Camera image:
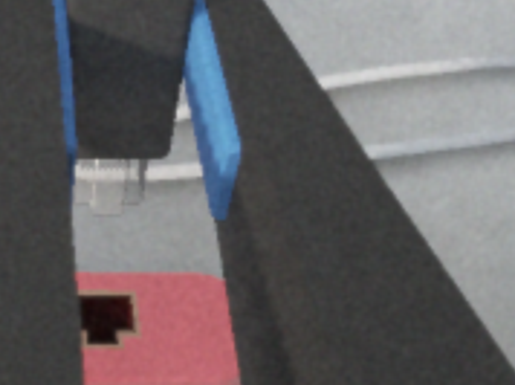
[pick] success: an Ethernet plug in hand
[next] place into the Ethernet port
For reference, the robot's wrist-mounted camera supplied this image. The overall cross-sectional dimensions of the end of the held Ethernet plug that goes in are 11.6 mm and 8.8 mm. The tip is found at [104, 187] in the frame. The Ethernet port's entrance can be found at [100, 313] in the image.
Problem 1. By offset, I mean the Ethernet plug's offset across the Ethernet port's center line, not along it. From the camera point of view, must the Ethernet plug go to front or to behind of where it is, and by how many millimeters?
To front, 3.6 mm
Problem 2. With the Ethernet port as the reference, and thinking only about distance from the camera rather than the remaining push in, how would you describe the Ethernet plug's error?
Further from the camera than the target
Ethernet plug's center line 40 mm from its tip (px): [124, 10]
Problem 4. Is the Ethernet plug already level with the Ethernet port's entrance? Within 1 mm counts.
no
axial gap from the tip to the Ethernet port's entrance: 31.3 mm
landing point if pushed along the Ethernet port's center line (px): [93, 293]
